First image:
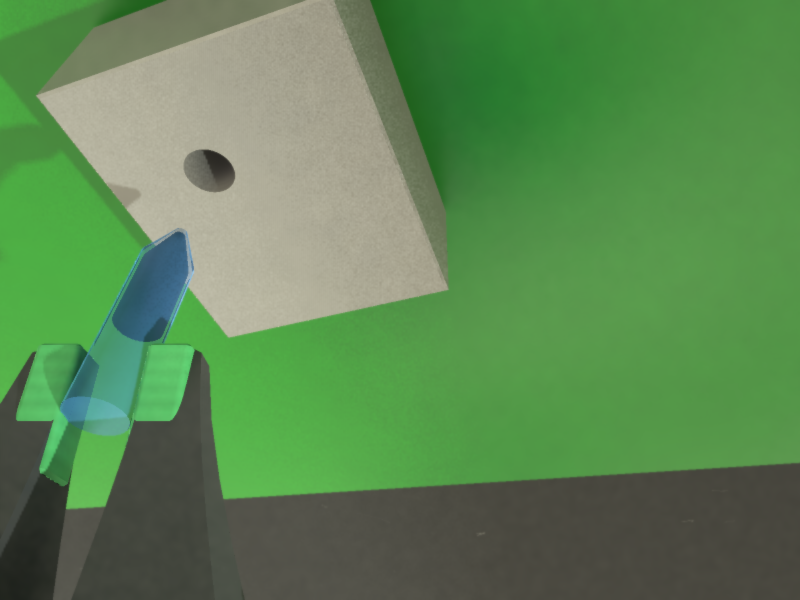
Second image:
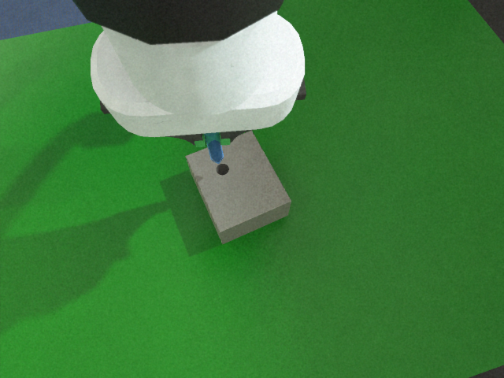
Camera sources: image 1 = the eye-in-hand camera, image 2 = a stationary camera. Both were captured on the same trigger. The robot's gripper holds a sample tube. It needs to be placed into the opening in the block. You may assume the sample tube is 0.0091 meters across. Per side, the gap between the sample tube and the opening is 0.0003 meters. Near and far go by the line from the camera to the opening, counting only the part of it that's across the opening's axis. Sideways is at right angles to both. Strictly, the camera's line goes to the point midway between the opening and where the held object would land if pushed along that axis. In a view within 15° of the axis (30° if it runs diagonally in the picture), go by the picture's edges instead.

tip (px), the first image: (181, 232)
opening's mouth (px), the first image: (209, 171)
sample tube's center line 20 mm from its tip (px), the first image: (143, 314)
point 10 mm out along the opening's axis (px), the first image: (196, 203)
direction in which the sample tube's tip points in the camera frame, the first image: [0.06, -0.71, 0.70]
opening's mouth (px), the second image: (222, 169)
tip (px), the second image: (218, 162)
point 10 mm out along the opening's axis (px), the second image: (221, 162)
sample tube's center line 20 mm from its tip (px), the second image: (214, 147)
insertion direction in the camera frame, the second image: [0.00, 0.43, 0.90]
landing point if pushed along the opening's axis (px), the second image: (220, 172)
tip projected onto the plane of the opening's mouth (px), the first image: (201, 182)
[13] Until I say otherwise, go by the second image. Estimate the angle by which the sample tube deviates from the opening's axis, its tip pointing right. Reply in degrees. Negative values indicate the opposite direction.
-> 1.7
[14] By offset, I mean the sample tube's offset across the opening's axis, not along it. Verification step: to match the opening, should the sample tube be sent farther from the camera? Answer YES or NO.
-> YES
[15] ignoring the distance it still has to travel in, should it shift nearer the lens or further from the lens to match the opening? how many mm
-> further from the lens, 2 mm
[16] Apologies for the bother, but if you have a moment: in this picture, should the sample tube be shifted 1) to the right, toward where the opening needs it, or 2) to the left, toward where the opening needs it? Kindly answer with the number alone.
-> 1
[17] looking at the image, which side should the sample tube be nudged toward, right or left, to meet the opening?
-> right
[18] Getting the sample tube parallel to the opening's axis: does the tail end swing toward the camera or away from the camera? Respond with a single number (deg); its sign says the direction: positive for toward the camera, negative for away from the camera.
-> 0.7
